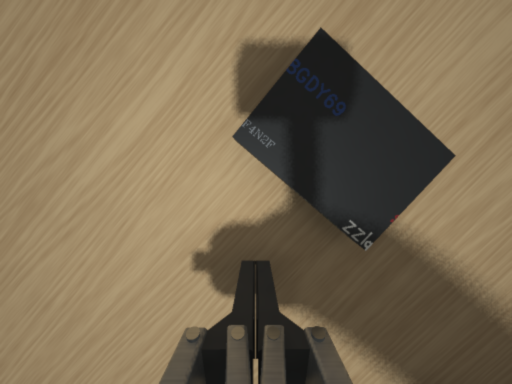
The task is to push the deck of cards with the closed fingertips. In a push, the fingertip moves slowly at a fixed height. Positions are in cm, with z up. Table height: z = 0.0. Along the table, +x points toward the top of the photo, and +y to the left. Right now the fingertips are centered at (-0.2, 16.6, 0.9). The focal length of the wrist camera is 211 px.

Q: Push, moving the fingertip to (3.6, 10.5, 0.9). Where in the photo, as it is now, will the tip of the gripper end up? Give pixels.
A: (373, 207)

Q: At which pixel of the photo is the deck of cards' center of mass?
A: (337, 147)

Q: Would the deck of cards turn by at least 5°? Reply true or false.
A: true

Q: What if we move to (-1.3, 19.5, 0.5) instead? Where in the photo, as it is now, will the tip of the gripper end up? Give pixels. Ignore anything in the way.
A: (202, 292)

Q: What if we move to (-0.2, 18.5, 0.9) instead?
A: (219, 278)
